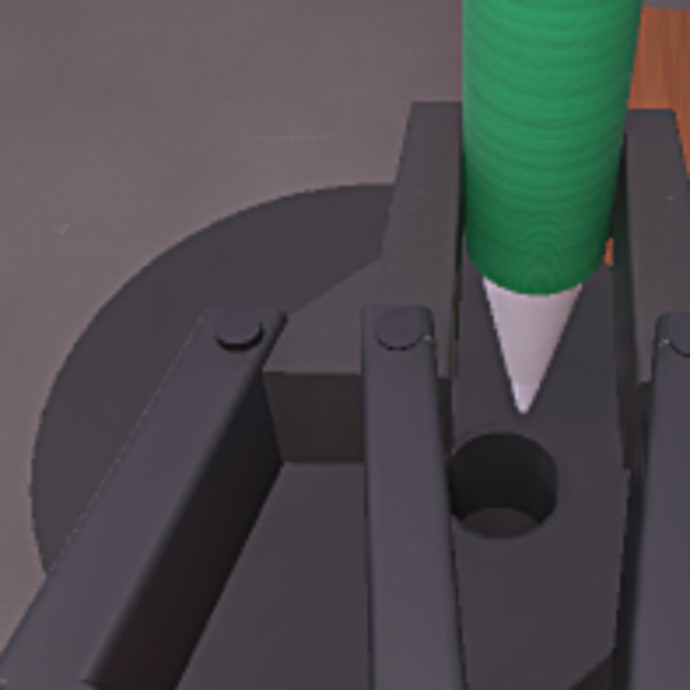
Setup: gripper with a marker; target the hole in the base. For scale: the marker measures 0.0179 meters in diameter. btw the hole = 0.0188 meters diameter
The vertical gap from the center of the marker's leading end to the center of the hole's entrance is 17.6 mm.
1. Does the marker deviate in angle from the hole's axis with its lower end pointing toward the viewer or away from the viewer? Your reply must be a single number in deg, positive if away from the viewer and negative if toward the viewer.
3
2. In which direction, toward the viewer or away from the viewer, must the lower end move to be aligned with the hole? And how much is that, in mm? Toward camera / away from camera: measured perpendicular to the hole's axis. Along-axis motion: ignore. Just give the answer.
toward, 2.7 mm
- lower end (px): [523, 406]
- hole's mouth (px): [502, 479]
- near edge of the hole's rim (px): [498, 533]
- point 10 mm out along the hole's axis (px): [503, 447]
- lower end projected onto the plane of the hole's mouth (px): [519, 465]
